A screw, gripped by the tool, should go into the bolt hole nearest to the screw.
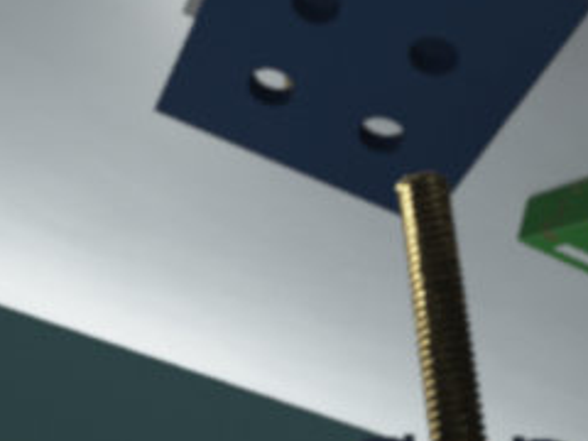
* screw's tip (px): (423,183)
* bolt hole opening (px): (433,56)
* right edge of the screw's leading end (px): (448,181)
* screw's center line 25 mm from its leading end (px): (455,415)
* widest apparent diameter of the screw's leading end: 50 px
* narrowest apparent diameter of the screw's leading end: 22 px
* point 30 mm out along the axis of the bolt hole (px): (408,235)
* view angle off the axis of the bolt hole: 41 degrees
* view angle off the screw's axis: 65 degrees
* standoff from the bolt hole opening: 22.3 mm
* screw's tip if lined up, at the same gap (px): (415,182)
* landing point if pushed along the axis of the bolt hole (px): (440,56)
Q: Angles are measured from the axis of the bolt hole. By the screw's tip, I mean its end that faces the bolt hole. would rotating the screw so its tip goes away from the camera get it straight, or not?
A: yes
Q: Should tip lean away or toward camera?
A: away
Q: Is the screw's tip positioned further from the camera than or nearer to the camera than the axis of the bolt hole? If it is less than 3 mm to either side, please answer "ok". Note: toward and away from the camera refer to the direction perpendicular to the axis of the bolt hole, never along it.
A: ok
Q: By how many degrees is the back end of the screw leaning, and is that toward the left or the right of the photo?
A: 14°, toward the right.
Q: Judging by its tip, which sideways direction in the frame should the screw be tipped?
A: Right
